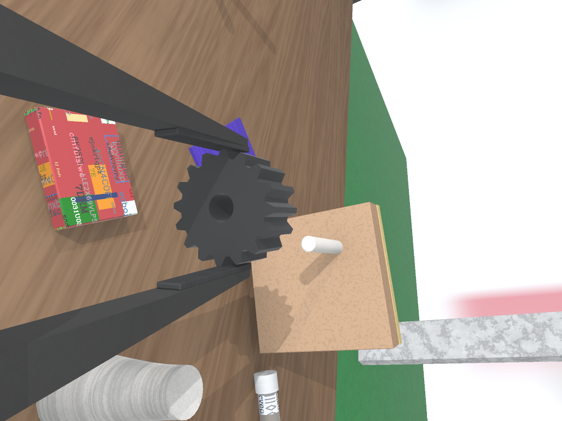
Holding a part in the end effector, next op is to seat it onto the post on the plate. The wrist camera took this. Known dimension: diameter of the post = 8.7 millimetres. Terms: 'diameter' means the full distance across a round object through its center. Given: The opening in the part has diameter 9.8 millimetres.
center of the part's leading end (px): (248, 208)
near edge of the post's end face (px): (313, 244)
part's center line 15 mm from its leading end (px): (227, 207)
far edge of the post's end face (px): (301, 242)
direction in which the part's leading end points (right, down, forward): [0.41, 0.02, 0.91]
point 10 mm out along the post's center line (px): (299, 242)
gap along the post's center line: 74 mm
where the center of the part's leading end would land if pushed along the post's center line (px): (321, 225)
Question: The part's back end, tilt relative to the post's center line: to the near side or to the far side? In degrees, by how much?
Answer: near side, 5°
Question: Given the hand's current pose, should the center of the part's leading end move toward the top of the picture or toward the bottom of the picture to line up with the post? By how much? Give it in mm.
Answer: down, 11 mm
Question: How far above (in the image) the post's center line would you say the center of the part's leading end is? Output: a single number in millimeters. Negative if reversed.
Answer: +11
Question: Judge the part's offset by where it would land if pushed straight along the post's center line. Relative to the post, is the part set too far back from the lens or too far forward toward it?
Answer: Too far forward toward the lens, 6 mm.
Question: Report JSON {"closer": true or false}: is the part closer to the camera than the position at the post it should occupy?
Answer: {"closer": true}
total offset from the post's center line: 13 mm
